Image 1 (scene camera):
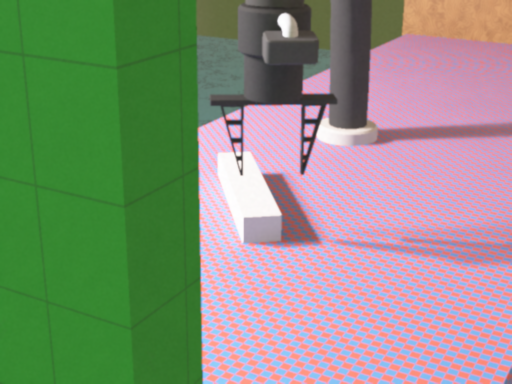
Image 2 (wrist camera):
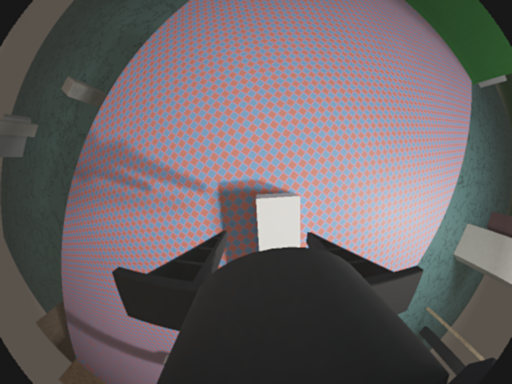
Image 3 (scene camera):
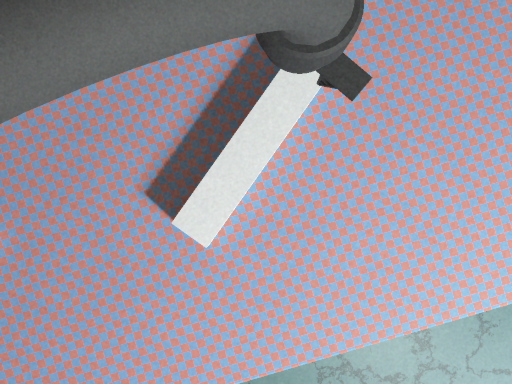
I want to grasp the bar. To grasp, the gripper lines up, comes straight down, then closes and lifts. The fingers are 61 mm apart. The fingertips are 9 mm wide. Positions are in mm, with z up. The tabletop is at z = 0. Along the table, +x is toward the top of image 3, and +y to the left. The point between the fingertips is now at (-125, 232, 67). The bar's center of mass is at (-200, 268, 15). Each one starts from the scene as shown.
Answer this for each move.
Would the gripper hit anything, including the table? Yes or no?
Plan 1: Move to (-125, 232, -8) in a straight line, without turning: Yes
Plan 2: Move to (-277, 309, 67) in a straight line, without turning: No
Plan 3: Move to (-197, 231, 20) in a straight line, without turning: Yes
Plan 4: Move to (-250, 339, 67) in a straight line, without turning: No
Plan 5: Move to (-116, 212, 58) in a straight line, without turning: No
